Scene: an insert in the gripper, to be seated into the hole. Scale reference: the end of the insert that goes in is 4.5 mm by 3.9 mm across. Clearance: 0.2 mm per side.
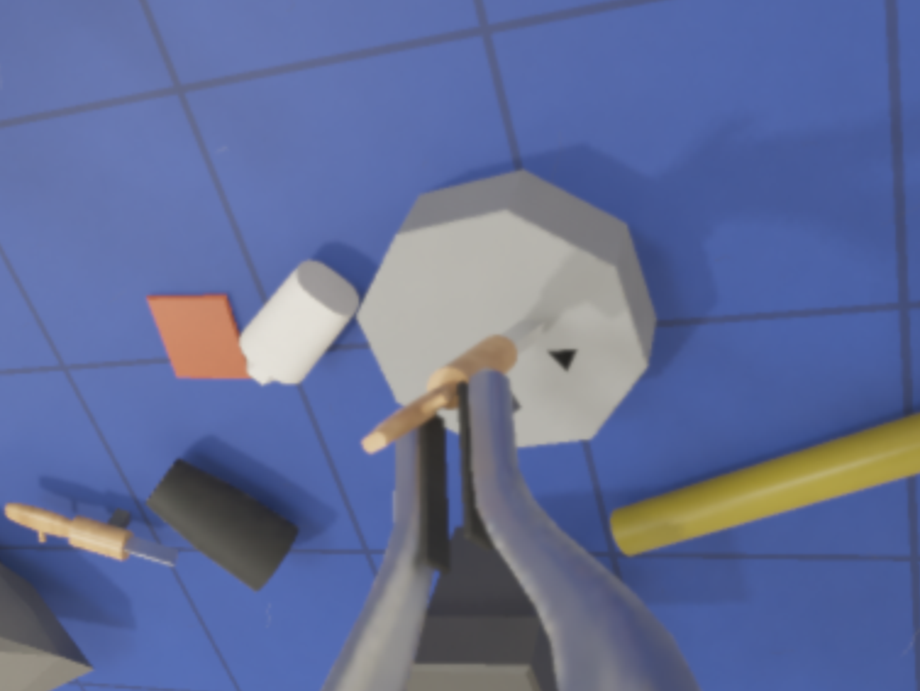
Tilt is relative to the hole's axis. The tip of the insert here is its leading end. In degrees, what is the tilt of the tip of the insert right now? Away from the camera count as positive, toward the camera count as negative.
+6.7°
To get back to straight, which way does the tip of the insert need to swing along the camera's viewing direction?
Toward the camera
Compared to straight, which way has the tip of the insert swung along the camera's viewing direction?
Away from the camera
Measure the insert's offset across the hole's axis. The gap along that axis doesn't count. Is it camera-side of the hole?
Yes.
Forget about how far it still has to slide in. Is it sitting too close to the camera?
Yes
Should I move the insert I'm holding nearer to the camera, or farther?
I should move it farther.
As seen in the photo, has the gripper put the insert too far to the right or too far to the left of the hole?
It has put it too far to the left.
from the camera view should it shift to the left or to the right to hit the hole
to the right
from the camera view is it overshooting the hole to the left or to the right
to the left
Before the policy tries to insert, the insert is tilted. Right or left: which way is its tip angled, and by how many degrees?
Right, 20.0 degrees
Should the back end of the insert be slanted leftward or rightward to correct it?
It should be slanted rightward.
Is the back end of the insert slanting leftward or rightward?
It slants leftward.
